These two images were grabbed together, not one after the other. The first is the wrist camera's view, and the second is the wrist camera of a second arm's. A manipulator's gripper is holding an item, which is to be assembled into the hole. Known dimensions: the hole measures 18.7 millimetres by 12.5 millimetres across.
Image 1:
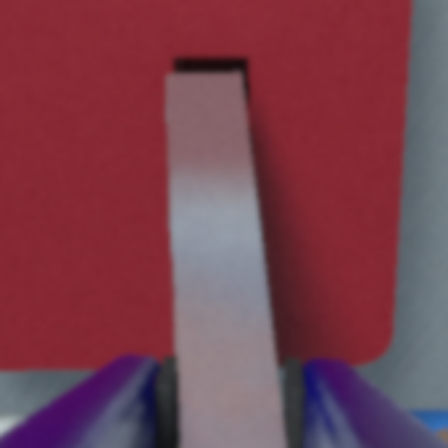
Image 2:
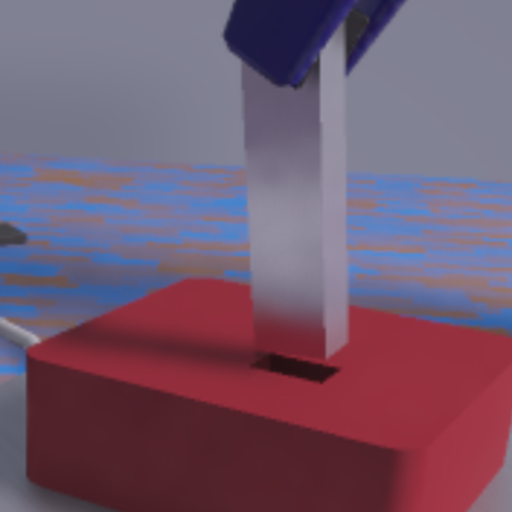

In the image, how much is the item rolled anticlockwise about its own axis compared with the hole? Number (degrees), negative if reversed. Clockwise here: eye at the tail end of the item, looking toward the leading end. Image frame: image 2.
-2
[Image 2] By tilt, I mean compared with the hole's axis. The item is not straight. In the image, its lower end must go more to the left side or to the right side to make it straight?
left
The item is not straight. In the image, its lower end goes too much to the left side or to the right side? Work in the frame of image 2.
right
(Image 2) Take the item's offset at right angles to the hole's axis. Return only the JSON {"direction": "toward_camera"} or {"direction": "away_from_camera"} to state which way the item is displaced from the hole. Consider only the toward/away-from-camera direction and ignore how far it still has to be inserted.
{"direction": "away_from_camera"}
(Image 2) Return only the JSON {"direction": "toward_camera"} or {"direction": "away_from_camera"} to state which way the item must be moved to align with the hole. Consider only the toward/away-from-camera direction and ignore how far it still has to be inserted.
{"direction": "toward_camera"}
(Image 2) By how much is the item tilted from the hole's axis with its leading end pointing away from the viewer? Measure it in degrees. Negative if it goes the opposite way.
2
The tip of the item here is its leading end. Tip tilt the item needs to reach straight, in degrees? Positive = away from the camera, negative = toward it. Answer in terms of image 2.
-2°
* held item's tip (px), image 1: (203, 120)
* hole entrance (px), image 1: (213, 106)
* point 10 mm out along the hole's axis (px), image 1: (211, 137)
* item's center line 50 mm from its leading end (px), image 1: (220, 337)
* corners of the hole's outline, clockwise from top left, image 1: (172, 57), (248, 56), (251, 153), (179, 155)
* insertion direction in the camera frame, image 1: [0.00, -0.61, 0.79]
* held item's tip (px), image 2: (301, 346)
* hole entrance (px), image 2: (295, 367)
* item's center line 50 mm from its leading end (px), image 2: (294, 128)
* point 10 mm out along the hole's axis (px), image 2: (299, 327)
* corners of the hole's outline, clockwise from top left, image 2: (248, 366), (270, 352), (342, 368), (321, 383)
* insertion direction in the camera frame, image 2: [-0.04, 0.91, 0.41]
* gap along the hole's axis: 5.1 mm
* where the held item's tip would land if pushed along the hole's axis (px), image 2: (299, 366)
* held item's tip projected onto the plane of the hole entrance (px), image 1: (204, 105)
